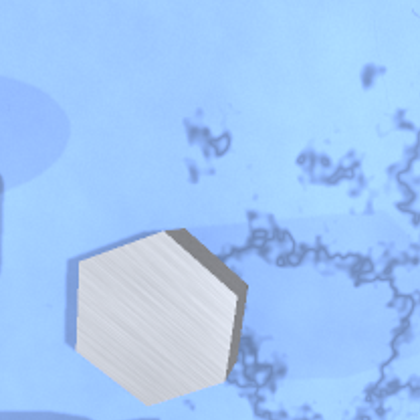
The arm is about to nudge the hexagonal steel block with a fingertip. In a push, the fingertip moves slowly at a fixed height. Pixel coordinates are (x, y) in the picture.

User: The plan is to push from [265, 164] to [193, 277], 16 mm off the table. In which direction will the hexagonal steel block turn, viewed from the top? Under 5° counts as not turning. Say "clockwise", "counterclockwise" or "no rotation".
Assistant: no rotation
